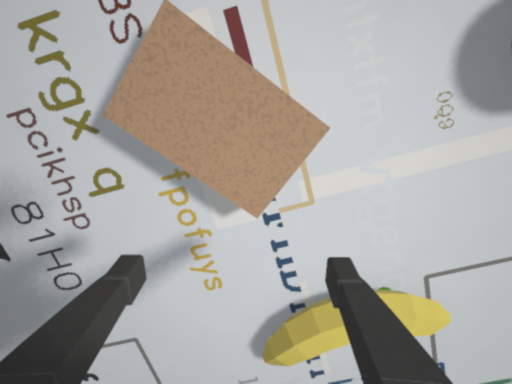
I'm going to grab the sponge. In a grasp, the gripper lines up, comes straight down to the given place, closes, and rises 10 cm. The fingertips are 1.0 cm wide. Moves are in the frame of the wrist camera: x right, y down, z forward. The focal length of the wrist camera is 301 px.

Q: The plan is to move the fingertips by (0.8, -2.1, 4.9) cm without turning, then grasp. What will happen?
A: The fingers miss it, and close on air.
